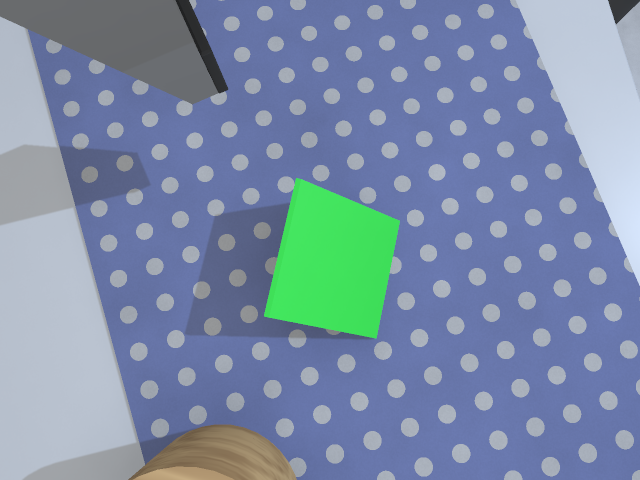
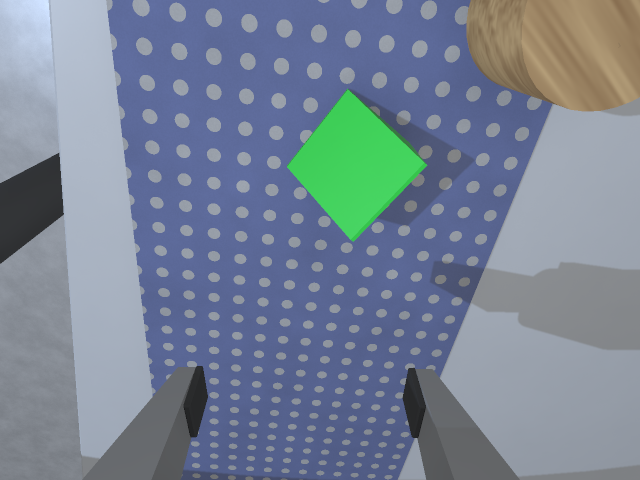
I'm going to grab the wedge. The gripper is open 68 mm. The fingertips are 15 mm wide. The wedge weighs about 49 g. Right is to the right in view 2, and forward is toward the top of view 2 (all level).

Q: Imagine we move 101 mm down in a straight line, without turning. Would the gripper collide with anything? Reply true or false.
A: false
